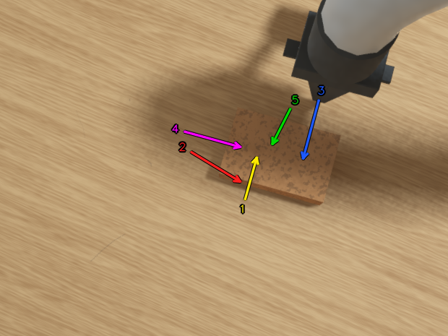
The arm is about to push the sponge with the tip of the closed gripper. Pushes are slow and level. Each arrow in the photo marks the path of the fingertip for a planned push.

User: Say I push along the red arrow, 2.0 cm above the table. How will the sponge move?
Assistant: It slides, and turns counterclockwise by about 20° (seen from above).
